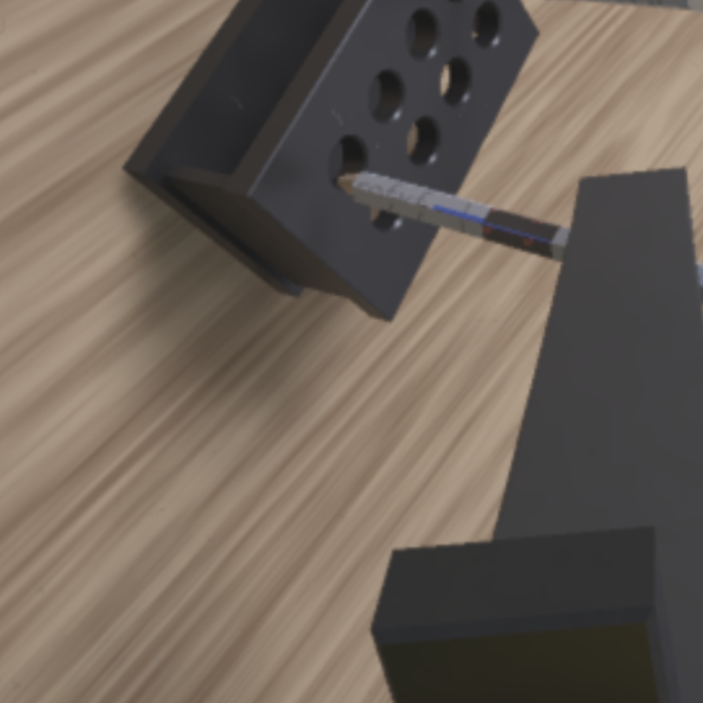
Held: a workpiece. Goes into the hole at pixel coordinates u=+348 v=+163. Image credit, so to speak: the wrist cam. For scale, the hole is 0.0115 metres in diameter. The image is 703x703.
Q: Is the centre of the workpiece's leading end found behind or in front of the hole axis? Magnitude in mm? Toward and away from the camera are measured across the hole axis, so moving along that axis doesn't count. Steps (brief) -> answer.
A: Leading end at (333, 178), hole at (348, 163)
Gap along the axis ≈ 3.7 mm
Pushed straight in, it lands at (320, 176)
Its miss has a component of 24.6 px toward the viewer
Scale that way ≈ 3.23 px/mm
Offset = 24.6 / 3.23 = 7.6 mm
Answer: 7.6 mm in front

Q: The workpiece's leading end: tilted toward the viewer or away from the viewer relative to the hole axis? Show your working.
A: Leading end at (333, 178)
50 mm back along its center line: (520, 232)
If it were straight, that would be at (534, 218)
The difference has a component of 9.9 px toward the viewer
At about 2.8 px/mm, that's 9.9 / 2.8 = 3.5 mm
Its back end leans asin(3.5 / 50) = 4° that way, so its leading end points away from the viewer
Answer: away

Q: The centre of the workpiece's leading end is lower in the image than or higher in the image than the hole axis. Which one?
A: lower

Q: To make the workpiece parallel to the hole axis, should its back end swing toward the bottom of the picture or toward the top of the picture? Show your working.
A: Leading end at (333, 178)
50 mm back along its center line: (520, 232)
If it were straight, that would be at (534, 218)
The difference has a component of 15.8 px toward the bottom of the picture
At about 5.35 px/mm, that's 15.8 / 5.35 = 3.0 mm
Its back end leans asin(3.0 / 50) = 3° that way, so its leading end points toward the top of the picture
Answer: up

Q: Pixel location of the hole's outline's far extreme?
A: (366, 166)

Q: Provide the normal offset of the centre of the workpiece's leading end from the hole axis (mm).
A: 8.5
